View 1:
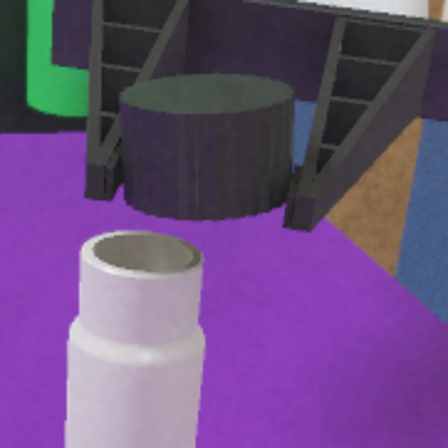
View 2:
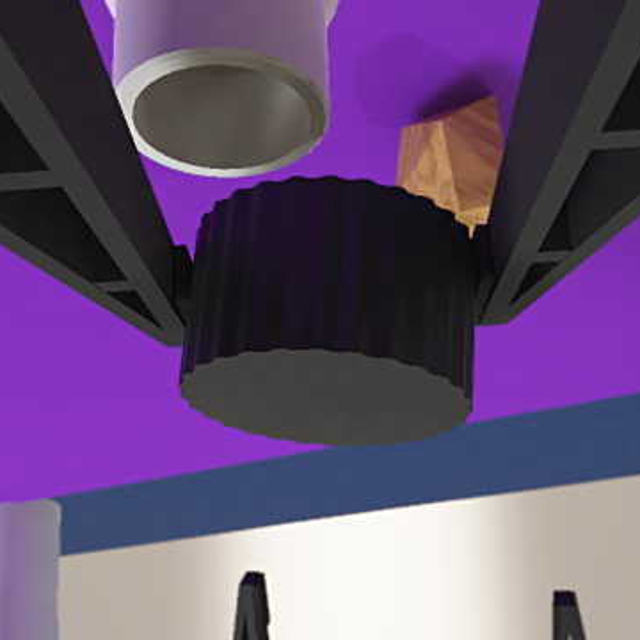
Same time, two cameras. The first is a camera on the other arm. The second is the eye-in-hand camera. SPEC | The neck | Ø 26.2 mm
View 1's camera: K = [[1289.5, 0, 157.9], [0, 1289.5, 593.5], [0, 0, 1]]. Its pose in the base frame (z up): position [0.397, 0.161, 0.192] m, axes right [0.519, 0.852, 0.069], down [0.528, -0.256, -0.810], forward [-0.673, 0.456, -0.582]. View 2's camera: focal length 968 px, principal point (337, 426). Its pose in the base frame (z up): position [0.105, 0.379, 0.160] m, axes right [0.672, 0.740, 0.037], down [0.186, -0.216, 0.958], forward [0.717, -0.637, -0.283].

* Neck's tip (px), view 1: (142, 252)
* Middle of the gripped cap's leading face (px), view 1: (207, 195)
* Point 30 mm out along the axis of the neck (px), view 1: (152, 106)
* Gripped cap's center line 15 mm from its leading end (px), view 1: (206, 117)
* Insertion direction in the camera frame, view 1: [-0.07, 0.81, 0.58]
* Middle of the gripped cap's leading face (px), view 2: (336, 251)
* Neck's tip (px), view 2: (222, 121)
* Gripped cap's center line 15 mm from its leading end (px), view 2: (328, 366)
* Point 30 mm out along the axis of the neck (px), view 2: (223, 353)
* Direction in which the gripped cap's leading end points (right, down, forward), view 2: [0.07, -0.95, 0.30]
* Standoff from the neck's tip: 15.5 mm
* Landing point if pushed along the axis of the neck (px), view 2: (332, 140)
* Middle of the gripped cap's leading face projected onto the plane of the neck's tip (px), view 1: (200, 268)
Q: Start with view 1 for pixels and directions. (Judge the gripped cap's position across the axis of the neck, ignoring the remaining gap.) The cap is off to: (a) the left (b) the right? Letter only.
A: b
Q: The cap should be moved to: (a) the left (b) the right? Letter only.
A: a
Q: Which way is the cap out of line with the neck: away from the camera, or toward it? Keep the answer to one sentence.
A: It is out of line toward the camera.
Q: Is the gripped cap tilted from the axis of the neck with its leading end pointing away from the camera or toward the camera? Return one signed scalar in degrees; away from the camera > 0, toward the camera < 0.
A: -2
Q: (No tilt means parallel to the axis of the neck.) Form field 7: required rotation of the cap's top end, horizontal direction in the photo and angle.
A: Right, 6°
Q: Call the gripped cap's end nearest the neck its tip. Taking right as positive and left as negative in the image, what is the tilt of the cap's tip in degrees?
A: 6°
